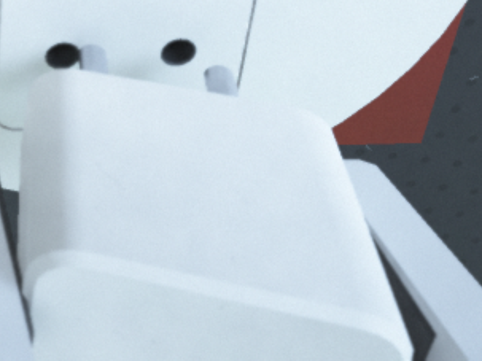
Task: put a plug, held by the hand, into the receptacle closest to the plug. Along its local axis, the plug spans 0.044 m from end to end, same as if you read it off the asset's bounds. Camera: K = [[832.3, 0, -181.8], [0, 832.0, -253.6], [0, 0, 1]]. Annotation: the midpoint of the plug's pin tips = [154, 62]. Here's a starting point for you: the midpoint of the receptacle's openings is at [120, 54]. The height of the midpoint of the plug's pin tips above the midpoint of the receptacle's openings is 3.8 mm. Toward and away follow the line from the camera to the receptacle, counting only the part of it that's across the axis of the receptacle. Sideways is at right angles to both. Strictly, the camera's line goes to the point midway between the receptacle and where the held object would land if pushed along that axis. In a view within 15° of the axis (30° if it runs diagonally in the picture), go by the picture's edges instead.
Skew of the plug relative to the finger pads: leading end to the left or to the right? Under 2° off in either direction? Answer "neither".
Right
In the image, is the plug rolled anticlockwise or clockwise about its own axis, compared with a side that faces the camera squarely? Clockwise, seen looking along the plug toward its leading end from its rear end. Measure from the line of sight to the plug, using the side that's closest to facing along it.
Clockwise
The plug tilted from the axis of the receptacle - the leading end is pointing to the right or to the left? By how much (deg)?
Right, 13°
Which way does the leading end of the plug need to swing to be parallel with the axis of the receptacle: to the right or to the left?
Left
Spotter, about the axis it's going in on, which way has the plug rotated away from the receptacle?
Clockwise
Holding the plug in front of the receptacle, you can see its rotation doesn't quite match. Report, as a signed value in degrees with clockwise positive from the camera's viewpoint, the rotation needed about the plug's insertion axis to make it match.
-2 degrees
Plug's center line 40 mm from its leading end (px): [194, 317]
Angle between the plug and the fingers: 14°
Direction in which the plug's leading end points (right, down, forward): [0.24, -0.42, 0.88]
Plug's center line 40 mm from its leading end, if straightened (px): [280, 317]
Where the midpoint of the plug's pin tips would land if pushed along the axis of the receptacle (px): [145, 45]
